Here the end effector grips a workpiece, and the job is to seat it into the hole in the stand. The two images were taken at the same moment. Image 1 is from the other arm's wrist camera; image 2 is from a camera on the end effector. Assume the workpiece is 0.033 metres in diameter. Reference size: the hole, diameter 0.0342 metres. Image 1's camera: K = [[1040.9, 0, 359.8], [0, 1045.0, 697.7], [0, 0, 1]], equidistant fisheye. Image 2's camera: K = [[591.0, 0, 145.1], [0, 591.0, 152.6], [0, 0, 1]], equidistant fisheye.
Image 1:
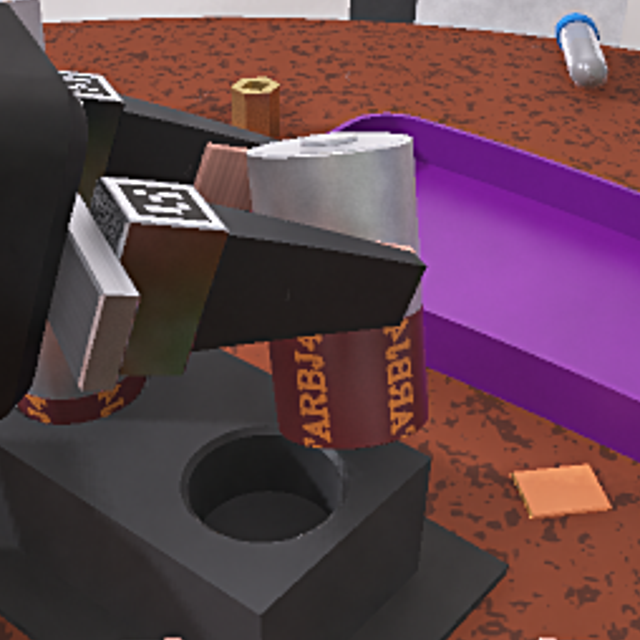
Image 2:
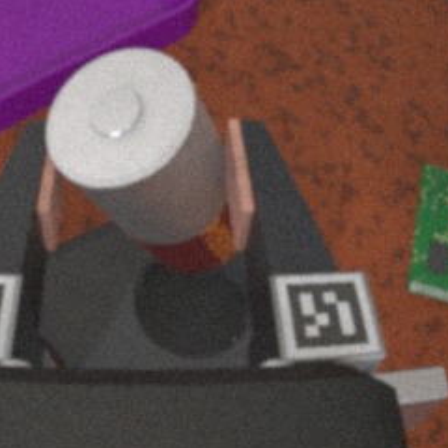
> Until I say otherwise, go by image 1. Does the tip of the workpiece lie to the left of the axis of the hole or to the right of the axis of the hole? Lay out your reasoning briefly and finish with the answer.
Lower end at x=353, y=420, hole at x=264, y=480
Gap along the axis ≈ 9.9 mm
Pushed straight in, it lands at x=351, y=453
Its miss has a component of 87.1 px to the right
Scale that way ≈ 4.5 px/mm
Offset = 87.1 / 4.5 = 19.4 mm
Answer: Right

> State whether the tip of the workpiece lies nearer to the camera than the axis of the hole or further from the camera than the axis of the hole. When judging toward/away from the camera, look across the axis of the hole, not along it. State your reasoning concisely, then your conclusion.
Image 1: lower end at x=353, y=420, hole at x=264, y=480
Image 2: lower end at x=195, y=218, hole at x=195, y=297
Let g be the gap along the axis, d the offset away from image 1's camera, and s the offset to the right in image 1
s ≈ 19.3 mm
In image 1 it looks 12.6 mm out along the axis: 0.72 g + 0.69 d - 0.04 s = 12.6
In image 2 it looks -8.2 mm across the axis (right is positive): -1.0 d + 0.04 s = -8.2
Solving: g = 10.0 mm, d = 9.0 mm
Answer: Further

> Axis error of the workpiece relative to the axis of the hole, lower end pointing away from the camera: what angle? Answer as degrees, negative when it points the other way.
-19

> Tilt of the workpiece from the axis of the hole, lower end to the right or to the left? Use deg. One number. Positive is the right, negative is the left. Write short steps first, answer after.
Lower end at x=353, y=420
50 mm back along its center line: x=333, y=195
If it were straight, that would be at x=363, y=221
The difference has a component of 27.4 px to the left
At about 5.17 px/mm, that's 27.4 / 5.17 = 5.3 mm
Its back end leans asin(5.3 / 50) = 6° that way, so its lower end points to the right
Answer: 6
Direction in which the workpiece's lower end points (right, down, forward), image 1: [0.08, 0.79, 0.60]
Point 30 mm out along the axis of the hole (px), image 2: x=205, y=272
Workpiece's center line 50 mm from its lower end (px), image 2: x=135, y=138
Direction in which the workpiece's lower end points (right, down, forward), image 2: [0.34, 0.45, 0.83]
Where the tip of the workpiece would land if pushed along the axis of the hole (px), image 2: x=193, y=229

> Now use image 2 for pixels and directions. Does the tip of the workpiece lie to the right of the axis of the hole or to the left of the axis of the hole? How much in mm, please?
Left, 6.6 mm

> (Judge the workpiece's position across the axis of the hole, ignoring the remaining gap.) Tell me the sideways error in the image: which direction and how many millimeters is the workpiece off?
Left, 6.6 mm
